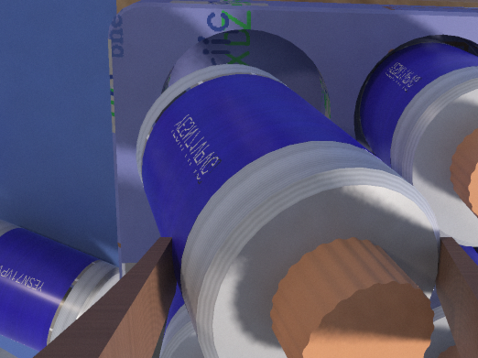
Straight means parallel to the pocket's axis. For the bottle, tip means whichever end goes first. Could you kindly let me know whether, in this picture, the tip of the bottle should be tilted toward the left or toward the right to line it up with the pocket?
The tip should be tilted toward the right.
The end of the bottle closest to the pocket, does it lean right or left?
It leans left.
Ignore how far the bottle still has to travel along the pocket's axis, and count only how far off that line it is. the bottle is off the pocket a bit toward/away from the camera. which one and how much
away, 1 mm
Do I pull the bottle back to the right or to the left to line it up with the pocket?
right
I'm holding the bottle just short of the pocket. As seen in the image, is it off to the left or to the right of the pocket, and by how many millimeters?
To the left, 6 mm
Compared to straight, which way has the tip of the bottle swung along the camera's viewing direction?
Toward the camera
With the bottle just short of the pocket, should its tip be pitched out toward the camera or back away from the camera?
Back away from the camera
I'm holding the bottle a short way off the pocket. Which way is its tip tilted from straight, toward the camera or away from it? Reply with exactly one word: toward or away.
toward
